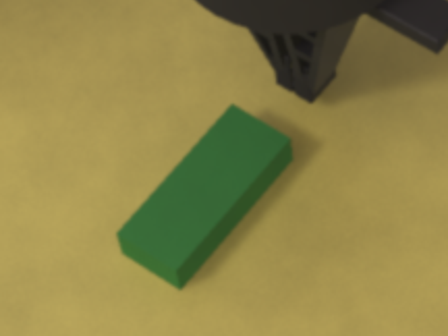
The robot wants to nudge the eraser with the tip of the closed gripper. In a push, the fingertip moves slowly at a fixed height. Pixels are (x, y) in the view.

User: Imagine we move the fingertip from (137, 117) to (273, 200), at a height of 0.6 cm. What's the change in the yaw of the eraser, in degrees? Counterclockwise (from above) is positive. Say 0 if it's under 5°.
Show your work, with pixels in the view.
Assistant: In the view, it goes mostly right.
The center of mass is at (206, 195).
The push's line passes above the center of mass.
Pushing right, above the center of mass, turns it clockwise.
Answer: -55
